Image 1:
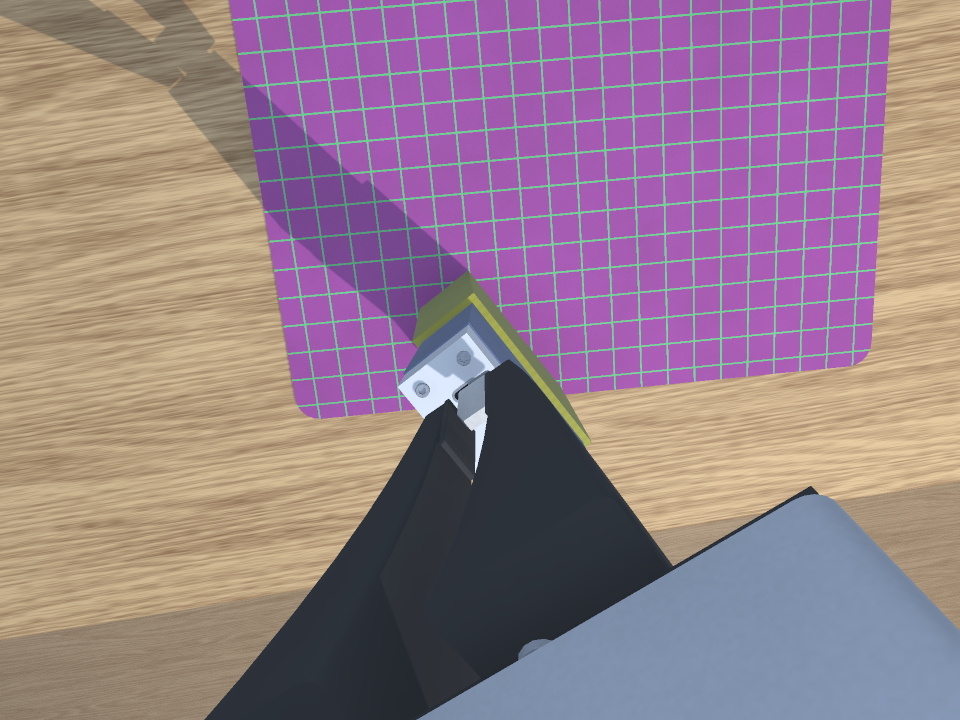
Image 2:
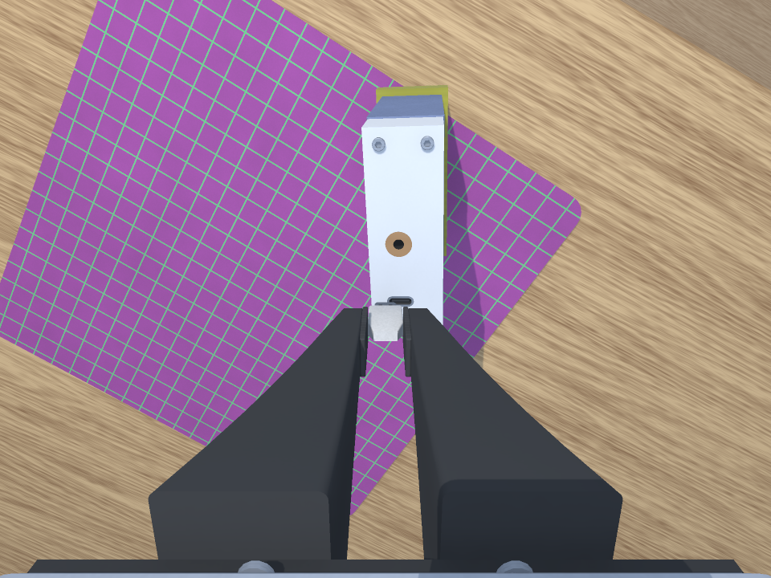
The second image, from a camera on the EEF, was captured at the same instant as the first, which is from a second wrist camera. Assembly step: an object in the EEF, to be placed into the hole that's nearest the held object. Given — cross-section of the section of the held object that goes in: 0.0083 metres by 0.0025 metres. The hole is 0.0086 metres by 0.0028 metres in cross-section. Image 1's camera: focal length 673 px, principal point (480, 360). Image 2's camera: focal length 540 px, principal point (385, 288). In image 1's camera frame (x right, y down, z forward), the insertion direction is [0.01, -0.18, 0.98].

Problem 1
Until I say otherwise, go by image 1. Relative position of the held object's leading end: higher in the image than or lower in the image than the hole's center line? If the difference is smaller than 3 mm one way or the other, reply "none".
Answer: Higher

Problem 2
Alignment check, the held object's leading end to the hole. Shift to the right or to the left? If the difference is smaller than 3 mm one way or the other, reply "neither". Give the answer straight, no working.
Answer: Left

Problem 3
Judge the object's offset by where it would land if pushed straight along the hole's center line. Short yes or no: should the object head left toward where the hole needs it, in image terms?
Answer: Yes

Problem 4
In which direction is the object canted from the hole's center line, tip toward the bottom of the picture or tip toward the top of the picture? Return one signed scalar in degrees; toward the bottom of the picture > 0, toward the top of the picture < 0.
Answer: -8
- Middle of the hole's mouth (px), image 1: (466, 390)
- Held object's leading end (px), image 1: (479, 379)
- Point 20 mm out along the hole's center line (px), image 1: (464, 406)
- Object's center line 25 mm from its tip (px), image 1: (479, 411)
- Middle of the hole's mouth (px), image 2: (400, 301)
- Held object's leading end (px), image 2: (385, 305)
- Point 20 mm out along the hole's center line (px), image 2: (397, 327)
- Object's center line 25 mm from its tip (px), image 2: (385, 331)
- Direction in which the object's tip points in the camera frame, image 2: [0.00, -0.32, 0.95]
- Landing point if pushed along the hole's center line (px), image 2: (385, 302)
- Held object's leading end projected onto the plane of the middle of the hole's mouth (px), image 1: (479, 377)

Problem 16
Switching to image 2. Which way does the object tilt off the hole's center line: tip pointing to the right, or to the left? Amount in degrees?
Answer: Left, 4 deg

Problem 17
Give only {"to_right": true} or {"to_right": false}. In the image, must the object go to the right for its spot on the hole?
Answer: {"to_right": true}

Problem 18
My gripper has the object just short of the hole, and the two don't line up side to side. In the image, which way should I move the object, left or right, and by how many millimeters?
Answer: Right, 5.4 mm
